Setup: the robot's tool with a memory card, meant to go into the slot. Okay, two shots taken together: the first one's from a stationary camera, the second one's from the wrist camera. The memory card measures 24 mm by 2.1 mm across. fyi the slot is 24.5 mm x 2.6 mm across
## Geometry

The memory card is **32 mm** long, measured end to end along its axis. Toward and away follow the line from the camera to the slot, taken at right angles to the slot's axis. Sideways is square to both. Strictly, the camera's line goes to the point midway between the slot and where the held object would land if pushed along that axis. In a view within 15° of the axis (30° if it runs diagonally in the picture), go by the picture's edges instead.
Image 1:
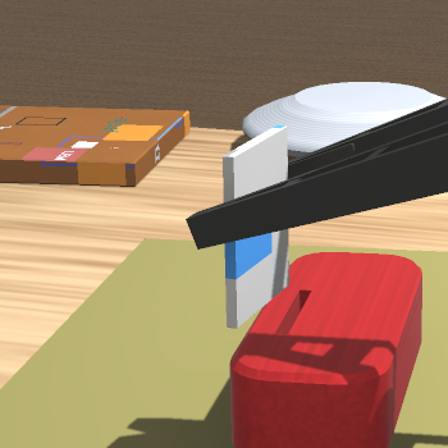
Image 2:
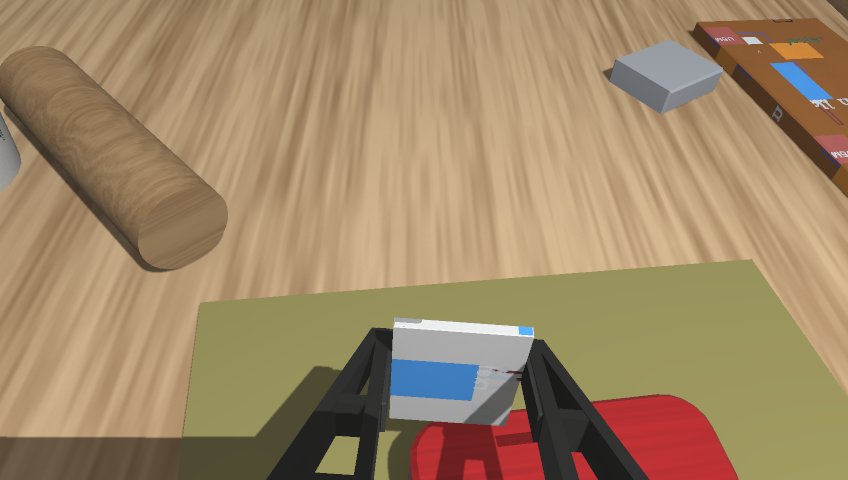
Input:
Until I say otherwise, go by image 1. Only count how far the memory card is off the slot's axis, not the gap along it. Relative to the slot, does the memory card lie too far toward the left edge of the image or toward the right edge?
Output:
It lies too far toward the left edge.

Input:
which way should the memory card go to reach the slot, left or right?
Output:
right

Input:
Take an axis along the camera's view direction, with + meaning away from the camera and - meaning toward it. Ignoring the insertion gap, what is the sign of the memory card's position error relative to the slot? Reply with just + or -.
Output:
-

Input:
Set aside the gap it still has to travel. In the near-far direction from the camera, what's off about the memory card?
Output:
It's too near the camera.

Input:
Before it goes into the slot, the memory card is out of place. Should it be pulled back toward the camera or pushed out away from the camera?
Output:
Pushed out

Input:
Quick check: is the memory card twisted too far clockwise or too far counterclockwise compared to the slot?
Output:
clockwise

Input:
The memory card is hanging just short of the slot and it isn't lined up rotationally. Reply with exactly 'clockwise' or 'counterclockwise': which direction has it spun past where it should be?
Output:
clockwise
